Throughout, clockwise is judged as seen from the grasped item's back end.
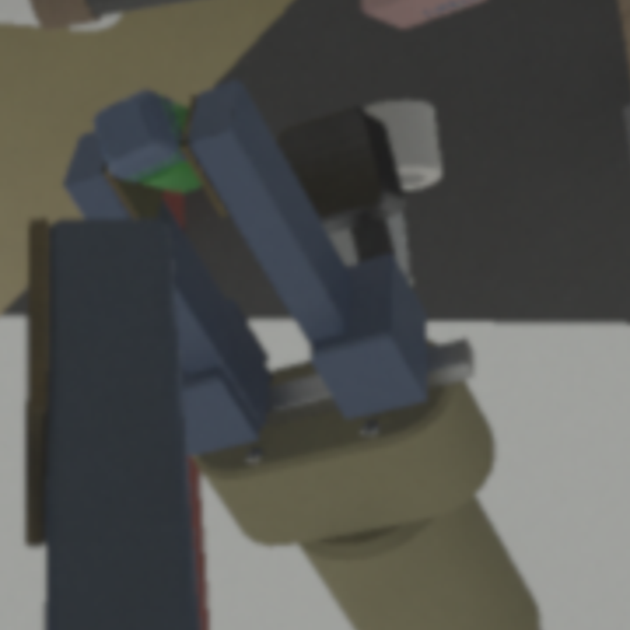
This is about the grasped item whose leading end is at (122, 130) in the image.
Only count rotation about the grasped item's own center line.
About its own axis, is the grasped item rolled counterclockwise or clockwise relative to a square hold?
clockwise
